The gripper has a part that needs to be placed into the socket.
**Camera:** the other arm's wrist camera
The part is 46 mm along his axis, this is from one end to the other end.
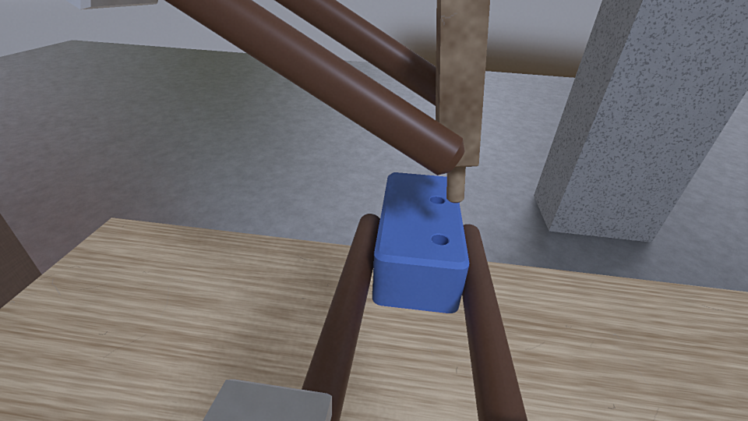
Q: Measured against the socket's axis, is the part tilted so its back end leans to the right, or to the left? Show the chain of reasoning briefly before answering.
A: Leading end at x=452, y=183
30 mm back along its center line: x=456, y=68
If it were straight, that would be at x=472, y=69
The difference has a component of 16.6 px to the left
At about 4.33 px/mm, that's 16.6 / 4.33 = 3.8 mm
Its back end leans asin(3.8 / 30) = 7° that way, so its leading end points to the right
So: left
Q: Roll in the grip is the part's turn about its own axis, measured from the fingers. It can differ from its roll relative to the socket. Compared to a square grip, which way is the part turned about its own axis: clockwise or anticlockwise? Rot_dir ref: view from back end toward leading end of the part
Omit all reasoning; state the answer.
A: anticlockwise
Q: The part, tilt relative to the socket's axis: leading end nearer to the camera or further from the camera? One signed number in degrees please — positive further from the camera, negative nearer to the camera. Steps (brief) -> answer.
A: Leading end at x=452, y=183
30 mm back along its center line: x=456, y=68
If it were straight, that would be at x=472, y=69
The difference has a component of 1.4 px further from the camera
At about 0.86 px/mm, that's 1.4 / 0.86 = 1.6 mm
Its back end leans asin(1.6 / 30) = 3° that way, so its leading end points nearer to the camera
So: -3
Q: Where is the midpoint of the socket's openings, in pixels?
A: x=438, y=217
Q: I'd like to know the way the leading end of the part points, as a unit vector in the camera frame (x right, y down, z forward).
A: [0.07, 0.88, 0.47]
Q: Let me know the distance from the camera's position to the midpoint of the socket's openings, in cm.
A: 10.9 cm
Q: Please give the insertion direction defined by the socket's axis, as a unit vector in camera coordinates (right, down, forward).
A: [-0.04, 0.84, 0.54]
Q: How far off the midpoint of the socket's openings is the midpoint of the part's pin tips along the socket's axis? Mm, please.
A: 11.7 mm
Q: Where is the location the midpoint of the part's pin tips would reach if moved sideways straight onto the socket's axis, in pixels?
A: x=444, y=182
